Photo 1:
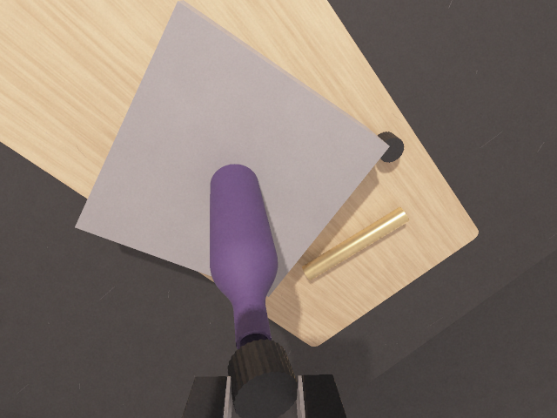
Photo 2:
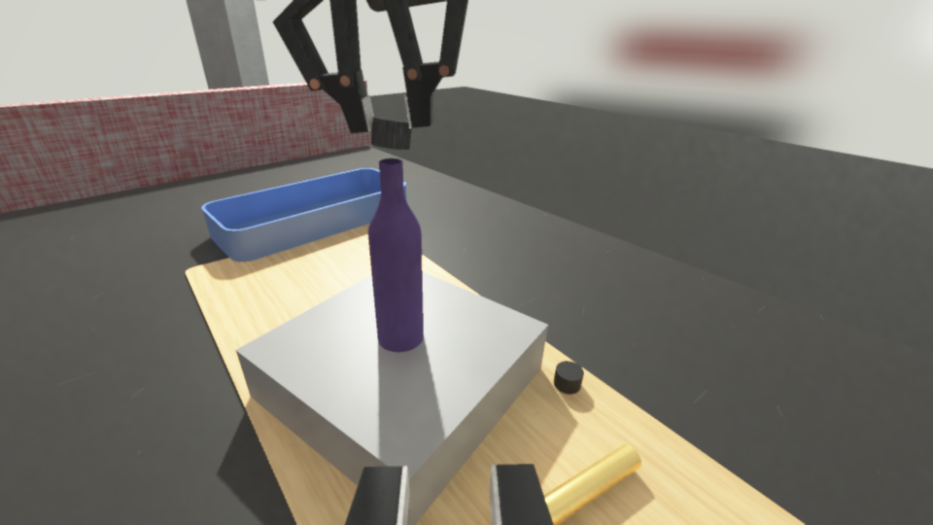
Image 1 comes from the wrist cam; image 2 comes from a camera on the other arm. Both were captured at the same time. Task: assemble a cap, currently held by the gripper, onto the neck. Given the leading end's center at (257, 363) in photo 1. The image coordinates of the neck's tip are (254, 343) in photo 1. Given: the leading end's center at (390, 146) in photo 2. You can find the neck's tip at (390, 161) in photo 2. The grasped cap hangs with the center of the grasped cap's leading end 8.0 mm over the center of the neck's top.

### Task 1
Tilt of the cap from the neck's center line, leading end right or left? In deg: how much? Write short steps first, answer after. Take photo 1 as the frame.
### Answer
Leading end at (257, 363)
10 mm back along its center line: (264, 388)
If it were straight, that would be at (261, 392)
The difference has a component of 3.7 px right
At about 3.28 px/mm, that's 3.7 / 3.28 = 1.1 mm
Its rear end leans asin(1.1 / 10) = 6° that way, so its leading end points left
Answer: 6° left
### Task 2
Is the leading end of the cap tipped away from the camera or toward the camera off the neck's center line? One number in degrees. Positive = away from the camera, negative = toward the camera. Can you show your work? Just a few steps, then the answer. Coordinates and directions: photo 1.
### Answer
Leading end at (257, 363)
10 mm back along its center line: (264, 388)
If it were straight, that would be at (261, 392)
The difference has a component of 2.9 px toward the camera
At about 1.88 px/mm, that's 2.9 / 1.88 = 1.5 mm
Its rear end leans asin(1.5 / 10) = 9° that way, so its leading end points away from the camera
Answer: 9
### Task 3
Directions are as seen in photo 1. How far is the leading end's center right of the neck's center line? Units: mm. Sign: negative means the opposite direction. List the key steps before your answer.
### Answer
Leading end at (257, 363), neck at (254, 343)
Gap along the axis ≈ 8.0 mm
Pushed straight on, it lands at (255, 343)
Its miss has a component of 1.1 px right
Scale that way ≈ 2.87 px/mm
Offset = 1.1 / 2.87 = 0.4 mm
Answer: 0.4
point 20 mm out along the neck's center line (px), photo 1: (260, 398)
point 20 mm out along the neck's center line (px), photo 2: (388, 122)
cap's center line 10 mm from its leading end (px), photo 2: (392, 126)
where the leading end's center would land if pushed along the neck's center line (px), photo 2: (391, 161)
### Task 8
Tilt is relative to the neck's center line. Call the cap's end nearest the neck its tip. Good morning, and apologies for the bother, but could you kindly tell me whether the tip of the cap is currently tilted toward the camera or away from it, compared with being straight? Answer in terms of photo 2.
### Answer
Toward
